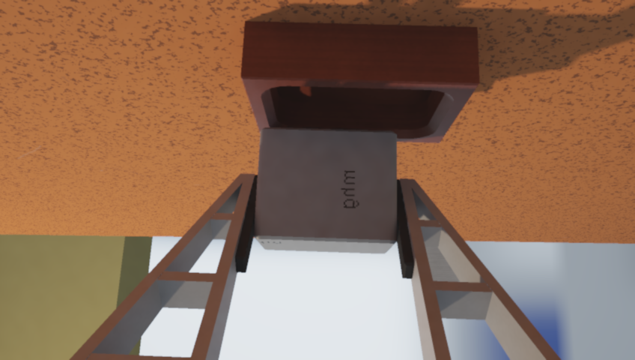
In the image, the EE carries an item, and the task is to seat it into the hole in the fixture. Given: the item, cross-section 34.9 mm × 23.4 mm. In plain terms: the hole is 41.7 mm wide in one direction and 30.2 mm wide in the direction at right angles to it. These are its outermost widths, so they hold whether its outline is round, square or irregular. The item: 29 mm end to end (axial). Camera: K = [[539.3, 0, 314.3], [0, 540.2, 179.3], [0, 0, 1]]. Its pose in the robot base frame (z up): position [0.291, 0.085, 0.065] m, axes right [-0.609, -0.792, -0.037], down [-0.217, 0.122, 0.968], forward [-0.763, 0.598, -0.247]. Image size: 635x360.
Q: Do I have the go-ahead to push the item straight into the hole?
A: No. Shift the item 7 mm right and 10 mm to the near side. Then guide it straight in.
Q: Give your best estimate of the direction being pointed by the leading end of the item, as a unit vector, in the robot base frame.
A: [0.00, 0.00, -1.00]
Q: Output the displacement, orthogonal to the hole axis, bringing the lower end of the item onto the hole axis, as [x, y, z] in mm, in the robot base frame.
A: [4.6, -11.5, 0.0]
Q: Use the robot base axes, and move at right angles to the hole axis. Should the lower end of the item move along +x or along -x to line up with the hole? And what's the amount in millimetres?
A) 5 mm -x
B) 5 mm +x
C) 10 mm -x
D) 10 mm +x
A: B
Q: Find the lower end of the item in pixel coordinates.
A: [328, 142]
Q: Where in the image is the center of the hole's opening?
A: [354, 115]
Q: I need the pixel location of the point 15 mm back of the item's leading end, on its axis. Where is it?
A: [326, 196]
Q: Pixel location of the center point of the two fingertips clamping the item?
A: [326, 183]
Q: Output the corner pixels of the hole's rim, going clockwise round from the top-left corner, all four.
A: [267, 88], [449, 94], [425, 137], [277, 132]
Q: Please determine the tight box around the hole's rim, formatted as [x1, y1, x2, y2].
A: [267, 88, 449, 137]
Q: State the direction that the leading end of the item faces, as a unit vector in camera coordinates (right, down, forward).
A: [0.04, -0.97, 0.25]
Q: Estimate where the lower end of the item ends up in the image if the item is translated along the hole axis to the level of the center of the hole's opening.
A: [328, 128]
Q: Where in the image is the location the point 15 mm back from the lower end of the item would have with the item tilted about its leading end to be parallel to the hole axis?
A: [326, 196]
